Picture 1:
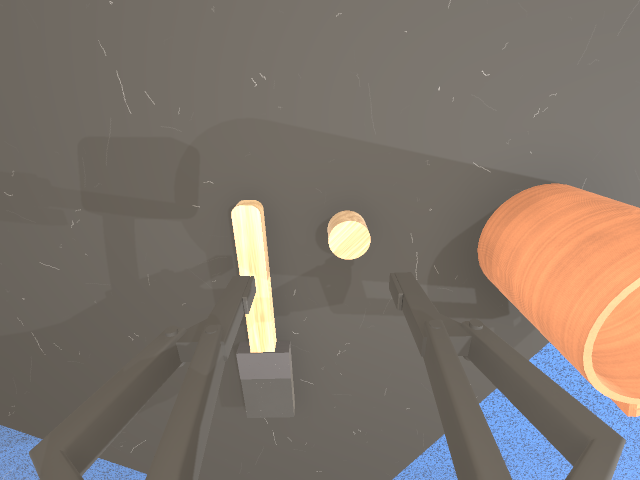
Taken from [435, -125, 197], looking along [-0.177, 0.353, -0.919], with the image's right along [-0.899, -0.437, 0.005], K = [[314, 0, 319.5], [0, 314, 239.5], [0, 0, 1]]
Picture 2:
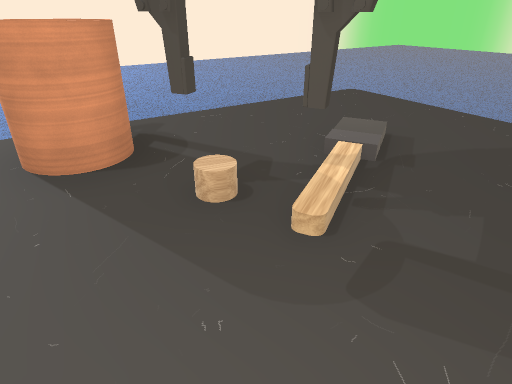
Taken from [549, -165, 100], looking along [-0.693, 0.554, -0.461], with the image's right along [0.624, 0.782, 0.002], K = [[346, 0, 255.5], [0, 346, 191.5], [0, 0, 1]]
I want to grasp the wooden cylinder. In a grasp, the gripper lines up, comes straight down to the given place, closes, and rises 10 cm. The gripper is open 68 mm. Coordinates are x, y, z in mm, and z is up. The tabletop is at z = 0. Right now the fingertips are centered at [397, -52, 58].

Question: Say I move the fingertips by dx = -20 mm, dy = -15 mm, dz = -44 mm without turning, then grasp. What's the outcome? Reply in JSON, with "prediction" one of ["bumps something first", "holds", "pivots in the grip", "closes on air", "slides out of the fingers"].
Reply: {"prediction": "holds"}

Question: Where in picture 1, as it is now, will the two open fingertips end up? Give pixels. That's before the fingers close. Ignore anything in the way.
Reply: [306, 240] and [414, 238]

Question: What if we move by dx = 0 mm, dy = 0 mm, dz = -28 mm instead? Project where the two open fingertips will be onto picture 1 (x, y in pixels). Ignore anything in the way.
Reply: [264, 259] and [379, 256]

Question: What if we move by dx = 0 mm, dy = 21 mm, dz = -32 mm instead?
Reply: [252, 282] and [361, 280]

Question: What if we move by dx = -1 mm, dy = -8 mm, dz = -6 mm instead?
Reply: [264, 265] and [395, 262]

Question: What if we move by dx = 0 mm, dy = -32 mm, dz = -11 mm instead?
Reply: [282, 223] and [416, 220]

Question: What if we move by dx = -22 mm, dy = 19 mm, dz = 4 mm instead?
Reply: [279, 331] and [407, 328]

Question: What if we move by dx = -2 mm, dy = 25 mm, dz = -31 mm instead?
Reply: [252, 290] and [361, 287]

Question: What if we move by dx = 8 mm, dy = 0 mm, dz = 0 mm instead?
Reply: [240, 277] and [375, 274]

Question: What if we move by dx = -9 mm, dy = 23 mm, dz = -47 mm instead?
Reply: [268, 278] and [368, 276]
